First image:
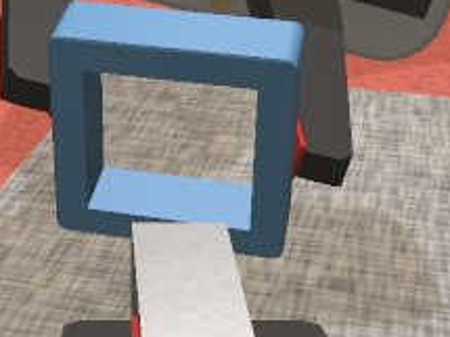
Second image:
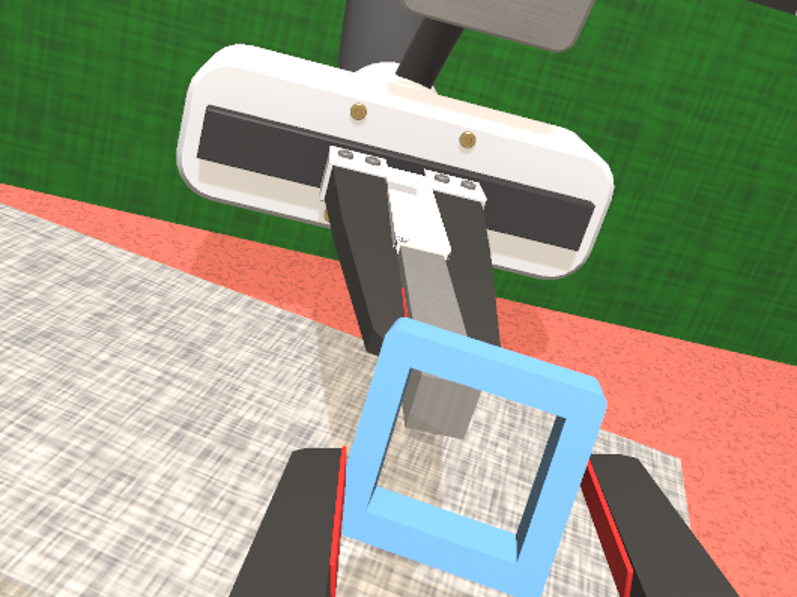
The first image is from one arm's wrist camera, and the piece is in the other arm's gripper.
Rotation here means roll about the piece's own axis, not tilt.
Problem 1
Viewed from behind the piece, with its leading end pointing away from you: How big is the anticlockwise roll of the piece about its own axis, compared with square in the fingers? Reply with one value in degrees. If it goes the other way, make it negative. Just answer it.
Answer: -15.4
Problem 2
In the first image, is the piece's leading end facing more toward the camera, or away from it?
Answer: Toward
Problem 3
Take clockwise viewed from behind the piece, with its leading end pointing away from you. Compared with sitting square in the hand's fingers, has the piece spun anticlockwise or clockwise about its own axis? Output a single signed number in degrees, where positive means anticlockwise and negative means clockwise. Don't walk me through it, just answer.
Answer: -15.4
